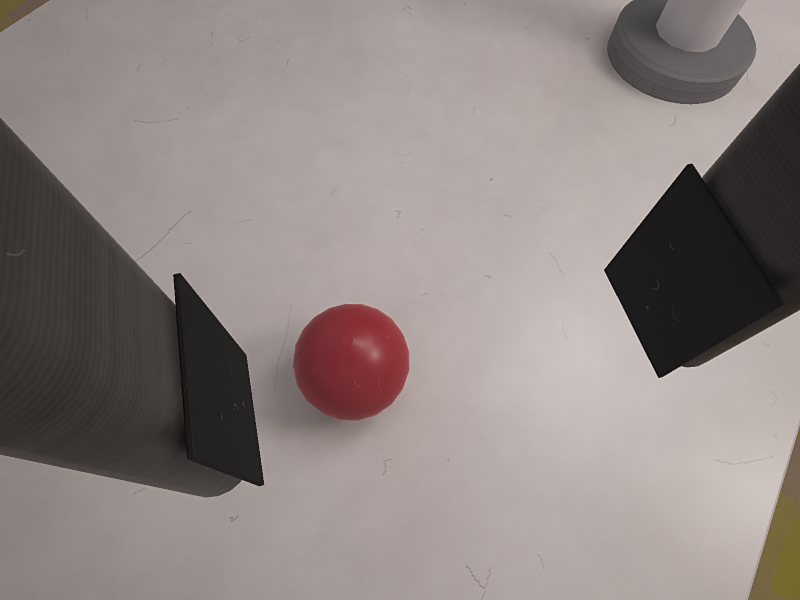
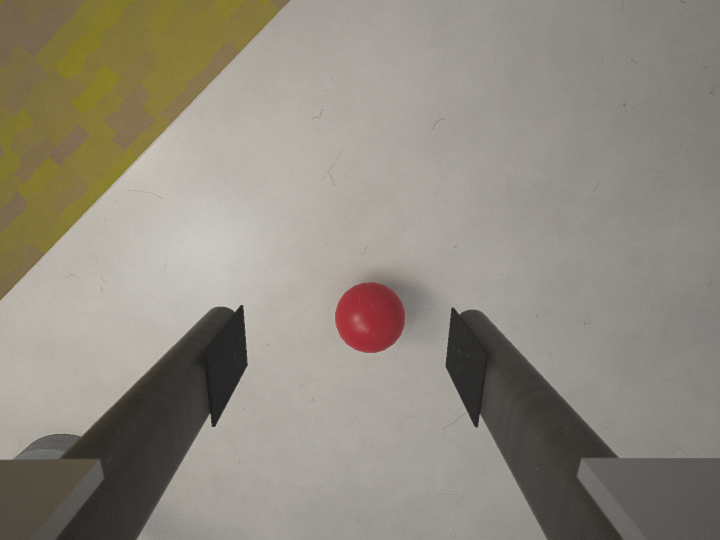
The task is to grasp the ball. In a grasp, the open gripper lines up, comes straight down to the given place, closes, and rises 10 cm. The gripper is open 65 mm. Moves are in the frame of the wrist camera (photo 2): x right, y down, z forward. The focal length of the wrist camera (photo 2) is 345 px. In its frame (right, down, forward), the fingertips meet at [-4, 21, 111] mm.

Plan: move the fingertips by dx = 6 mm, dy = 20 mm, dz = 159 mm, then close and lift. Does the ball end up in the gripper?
Yes
